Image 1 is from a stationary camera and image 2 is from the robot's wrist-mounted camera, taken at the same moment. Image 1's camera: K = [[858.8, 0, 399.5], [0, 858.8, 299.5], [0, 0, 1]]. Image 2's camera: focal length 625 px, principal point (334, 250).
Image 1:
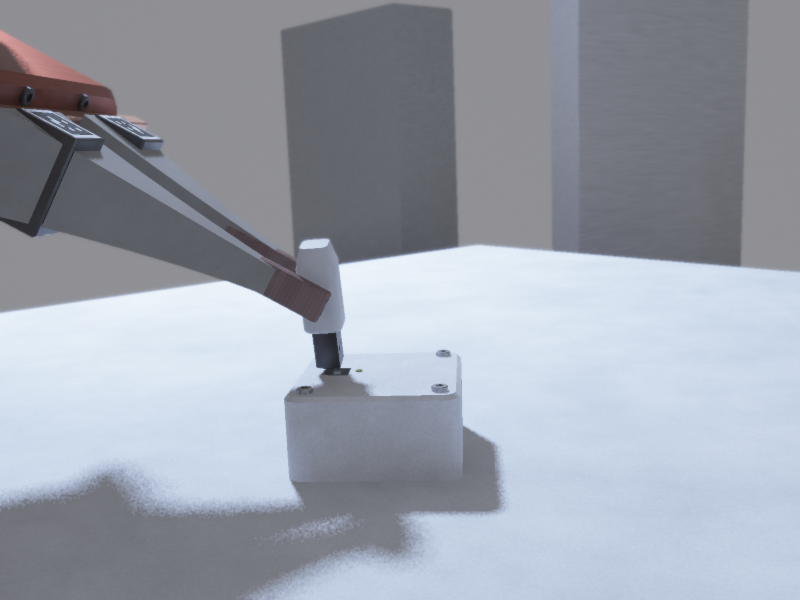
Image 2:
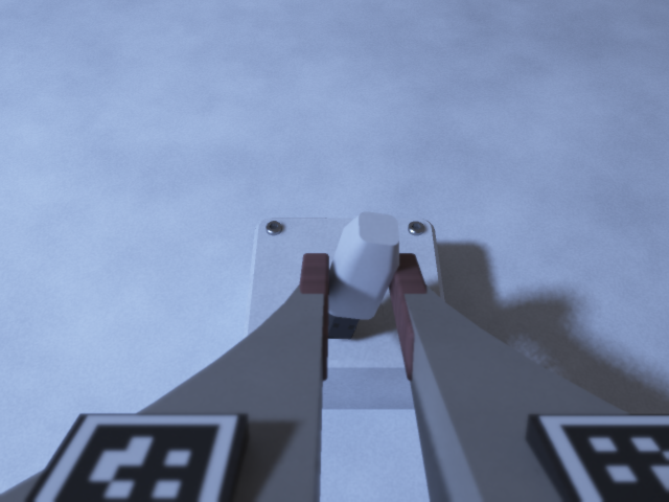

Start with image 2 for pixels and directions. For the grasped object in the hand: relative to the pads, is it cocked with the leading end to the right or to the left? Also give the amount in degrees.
11.7° left

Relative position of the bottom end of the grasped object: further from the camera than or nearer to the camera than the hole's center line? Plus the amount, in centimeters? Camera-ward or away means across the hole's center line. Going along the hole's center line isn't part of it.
0.17 cm nearer

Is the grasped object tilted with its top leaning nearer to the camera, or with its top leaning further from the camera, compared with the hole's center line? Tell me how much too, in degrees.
1.8° nearer

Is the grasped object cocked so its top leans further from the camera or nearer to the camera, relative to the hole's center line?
nearer

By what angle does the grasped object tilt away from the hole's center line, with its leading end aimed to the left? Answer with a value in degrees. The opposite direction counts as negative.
11.7

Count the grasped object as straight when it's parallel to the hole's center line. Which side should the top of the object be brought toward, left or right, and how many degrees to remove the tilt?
Left, 11.7°

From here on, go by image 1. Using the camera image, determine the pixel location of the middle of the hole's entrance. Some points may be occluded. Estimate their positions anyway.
(336, 371)

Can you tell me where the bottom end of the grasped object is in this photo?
(330, 363)

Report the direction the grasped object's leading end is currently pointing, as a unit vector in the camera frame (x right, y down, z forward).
[0.09, 0.93, 0.37]

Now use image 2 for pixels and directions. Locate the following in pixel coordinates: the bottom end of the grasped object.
(338, 325)

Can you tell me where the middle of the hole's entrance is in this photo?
(338, 325)

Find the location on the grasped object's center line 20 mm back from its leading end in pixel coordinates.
(358, 277)

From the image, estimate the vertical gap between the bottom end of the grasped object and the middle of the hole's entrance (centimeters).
0.26

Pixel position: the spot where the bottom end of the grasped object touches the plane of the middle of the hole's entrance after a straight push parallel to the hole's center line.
(338, 330)

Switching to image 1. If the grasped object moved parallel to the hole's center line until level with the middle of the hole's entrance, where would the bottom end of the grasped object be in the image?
(330, 371)
